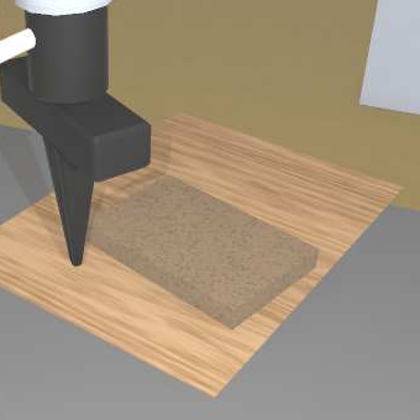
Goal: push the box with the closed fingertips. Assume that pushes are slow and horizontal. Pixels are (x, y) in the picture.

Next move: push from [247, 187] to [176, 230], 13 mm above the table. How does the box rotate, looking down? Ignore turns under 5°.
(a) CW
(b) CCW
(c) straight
b
